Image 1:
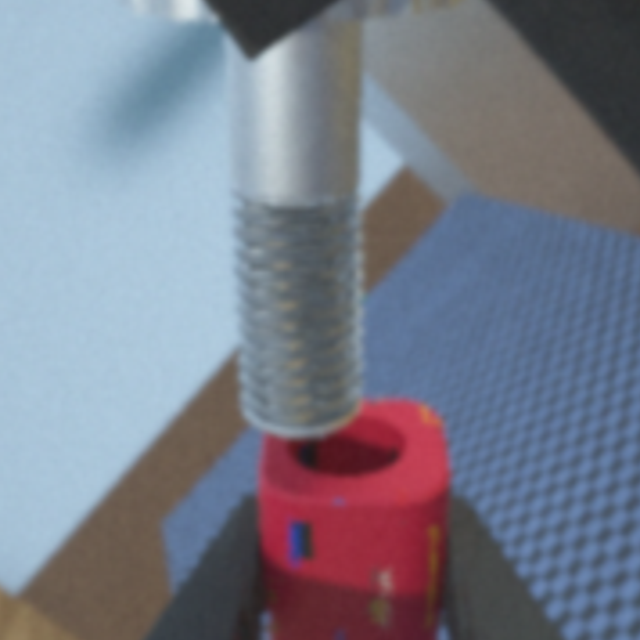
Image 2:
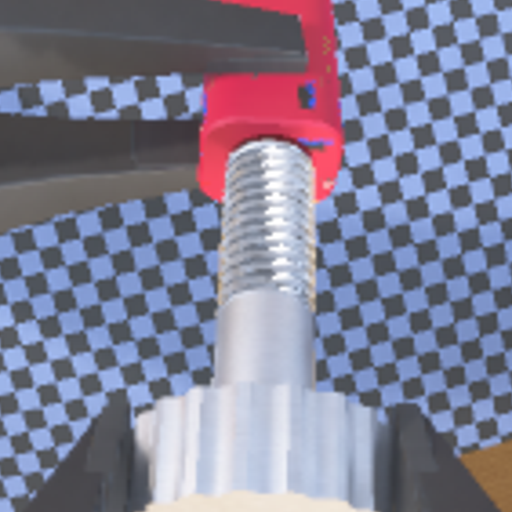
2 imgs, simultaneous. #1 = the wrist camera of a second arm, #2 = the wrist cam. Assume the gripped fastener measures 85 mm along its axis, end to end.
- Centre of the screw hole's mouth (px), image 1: (346, 443)
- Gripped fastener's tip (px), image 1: (301, 407)
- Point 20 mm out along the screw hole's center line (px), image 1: (346, 336)
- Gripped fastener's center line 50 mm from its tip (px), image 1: (294, 106)
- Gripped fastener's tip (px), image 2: (269, 167)
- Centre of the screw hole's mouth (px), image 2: (270, 163)
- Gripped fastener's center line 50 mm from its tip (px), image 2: (264, 366)
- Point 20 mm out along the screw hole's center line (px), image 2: (270, 232)
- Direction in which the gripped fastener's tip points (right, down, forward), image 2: [0.03, -0.79, 0.62]
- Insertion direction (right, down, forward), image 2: [0.01, -0.79, 0.62]
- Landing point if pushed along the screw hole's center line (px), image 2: (269, 142)
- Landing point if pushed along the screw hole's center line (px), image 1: (303, 446)

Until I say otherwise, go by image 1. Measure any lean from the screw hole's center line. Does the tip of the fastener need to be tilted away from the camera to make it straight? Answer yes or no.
no
